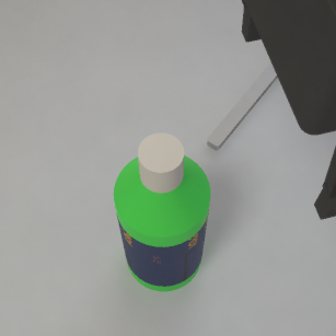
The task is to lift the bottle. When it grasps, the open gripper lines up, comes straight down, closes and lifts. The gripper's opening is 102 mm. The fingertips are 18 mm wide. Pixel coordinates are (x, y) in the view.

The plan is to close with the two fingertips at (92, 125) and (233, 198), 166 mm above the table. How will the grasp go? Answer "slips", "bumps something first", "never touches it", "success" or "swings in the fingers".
success
